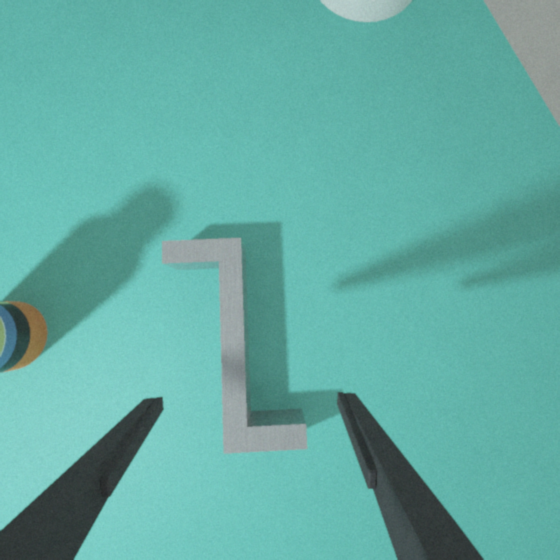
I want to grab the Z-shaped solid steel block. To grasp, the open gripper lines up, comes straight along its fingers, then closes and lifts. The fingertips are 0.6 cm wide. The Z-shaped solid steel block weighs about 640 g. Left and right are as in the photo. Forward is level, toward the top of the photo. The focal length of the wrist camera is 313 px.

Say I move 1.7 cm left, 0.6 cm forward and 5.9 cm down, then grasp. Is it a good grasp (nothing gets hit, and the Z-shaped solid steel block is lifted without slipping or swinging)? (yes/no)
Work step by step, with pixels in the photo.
Open fingertips: (171, 362) and (288, 360)
Their height above the table: 3.6 cm
Way in: clear.
Between the pads: nothing. They close 0.6 cm short of it.
Answer: no

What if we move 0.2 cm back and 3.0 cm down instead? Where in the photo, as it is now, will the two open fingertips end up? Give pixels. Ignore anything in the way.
(185, 388) and (325, 385)
